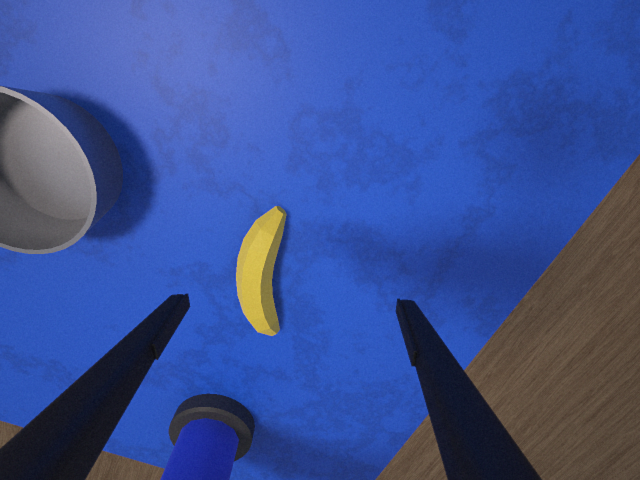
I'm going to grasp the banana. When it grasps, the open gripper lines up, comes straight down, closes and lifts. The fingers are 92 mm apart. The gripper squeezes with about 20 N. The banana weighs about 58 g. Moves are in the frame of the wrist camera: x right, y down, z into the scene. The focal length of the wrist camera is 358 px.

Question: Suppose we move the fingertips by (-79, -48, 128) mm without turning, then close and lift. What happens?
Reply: A finger hits the banana on the way in.

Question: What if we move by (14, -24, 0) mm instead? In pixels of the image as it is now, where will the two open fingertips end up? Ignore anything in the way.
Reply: (221, 245) and (428, 249)

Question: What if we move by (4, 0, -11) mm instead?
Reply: (190, 304) and (412, 309)

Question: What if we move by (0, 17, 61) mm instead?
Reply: (225, 310) and (374, 313)

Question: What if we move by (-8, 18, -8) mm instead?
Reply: (163, 345) and (380, 351)
